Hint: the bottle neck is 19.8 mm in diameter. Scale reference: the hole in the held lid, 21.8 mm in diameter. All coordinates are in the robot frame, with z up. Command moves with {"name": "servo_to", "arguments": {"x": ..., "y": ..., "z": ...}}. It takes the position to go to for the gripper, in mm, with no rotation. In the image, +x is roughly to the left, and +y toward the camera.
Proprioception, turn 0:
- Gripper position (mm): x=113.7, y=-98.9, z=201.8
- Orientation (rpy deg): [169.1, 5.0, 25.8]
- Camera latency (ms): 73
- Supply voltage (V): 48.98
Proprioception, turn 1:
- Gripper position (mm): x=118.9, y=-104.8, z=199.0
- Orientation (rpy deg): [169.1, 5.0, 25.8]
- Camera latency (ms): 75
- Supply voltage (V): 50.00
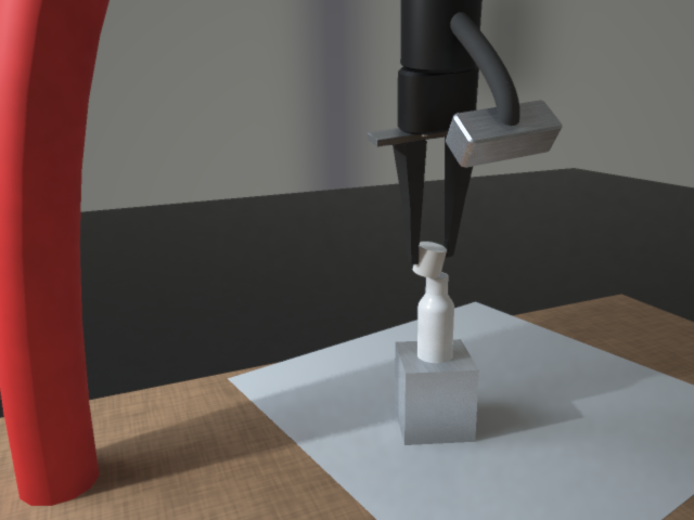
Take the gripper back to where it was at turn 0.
{"name": "servo_to", "arguments": {"x": 113.7, "y": -98.9, "z": 201.8}}
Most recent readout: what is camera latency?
75 ms
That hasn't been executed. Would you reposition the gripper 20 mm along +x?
{"name": "servo_to", "arguments": {"x": 138.9, "y": -104.8, "z": 199.0}}
